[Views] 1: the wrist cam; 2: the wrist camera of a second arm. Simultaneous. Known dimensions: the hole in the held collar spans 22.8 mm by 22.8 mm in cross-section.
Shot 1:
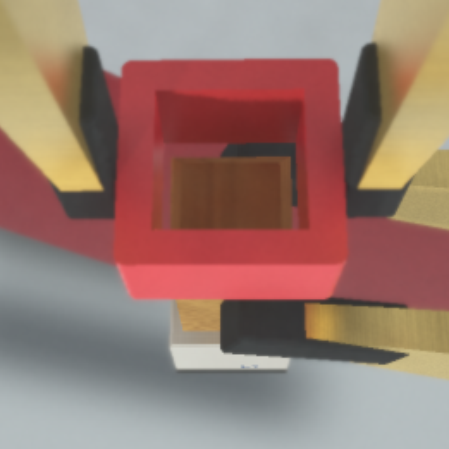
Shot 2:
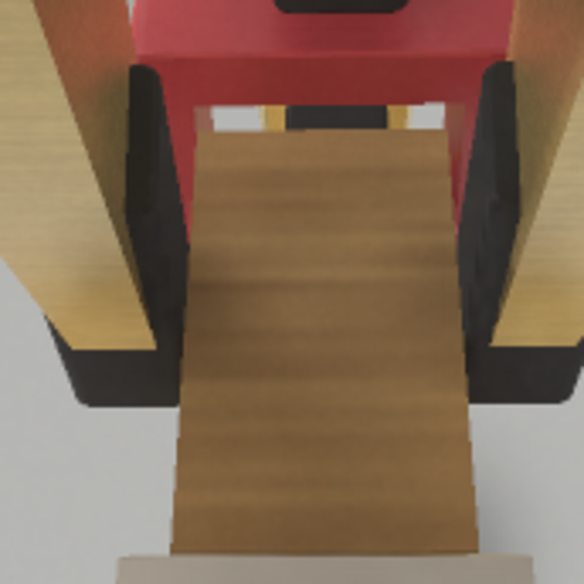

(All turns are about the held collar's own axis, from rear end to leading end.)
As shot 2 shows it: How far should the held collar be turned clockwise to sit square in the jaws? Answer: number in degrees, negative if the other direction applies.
0.0
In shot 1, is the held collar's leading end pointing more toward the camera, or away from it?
away
